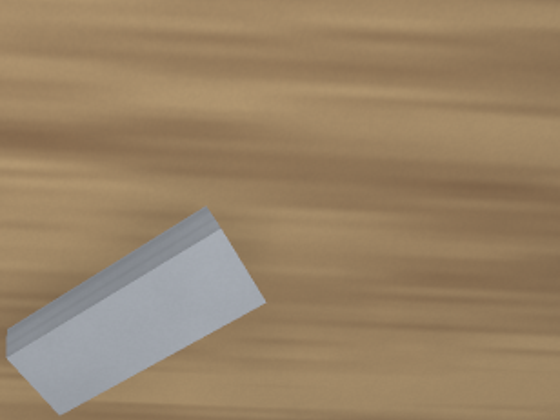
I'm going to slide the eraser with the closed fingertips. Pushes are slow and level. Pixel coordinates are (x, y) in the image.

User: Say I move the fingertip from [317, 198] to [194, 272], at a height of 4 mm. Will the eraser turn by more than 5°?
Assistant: No
